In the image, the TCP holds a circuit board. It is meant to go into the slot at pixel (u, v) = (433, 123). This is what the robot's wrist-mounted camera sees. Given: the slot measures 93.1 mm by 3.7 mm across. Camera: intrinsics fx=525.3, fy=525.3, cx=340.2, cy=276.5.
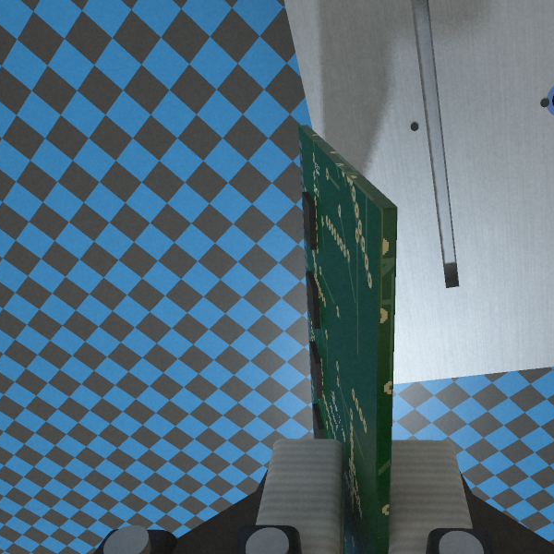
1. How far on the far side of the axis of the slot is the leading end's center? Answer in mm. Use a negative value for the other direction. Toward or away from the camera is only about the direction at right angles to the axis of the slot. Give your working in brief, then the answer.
Leading end at (313, 350), slot at (433, 123)
Gap along the axis ≈ 43.3 mm
Pushed straight in, it lands at (330, 257)
Its miss has a component of 134.4 px farther from the camera
Scale that way ≈ 3.64 px/mm
Offset = 134.4 / 3.64 = 36.9 mm
Final answer: +36.9
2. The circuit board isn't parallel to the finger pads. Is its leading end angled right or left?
left
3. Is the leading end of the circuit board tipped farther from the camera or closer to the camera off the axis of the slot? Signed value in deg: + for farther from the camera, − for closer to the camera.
+5
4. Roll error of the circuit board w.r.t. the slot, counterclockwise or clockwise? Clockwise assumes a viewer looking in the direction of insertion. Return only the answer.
clockwise
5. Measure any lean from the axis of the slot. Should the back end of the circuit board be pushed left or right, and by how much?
Left, 15°
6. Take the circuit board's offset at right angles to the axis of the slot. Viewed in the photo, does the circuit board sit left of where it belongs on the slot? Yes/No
Yes
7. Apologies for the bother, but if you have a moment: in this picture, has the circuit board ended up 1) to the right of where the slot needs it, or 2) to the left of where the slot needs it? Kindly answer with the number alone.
2
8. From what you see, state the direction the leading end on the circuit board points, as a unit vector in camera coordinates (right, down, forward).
[-0.19, -0.39, 0.90]
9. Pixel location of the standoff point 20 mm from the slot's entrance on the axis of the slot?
(442, 144)
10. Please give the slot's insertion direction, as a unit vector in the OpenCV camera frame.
[0.07, -0.48, 0.88]
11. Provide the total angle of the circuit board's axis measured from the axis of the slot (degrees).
16 deg
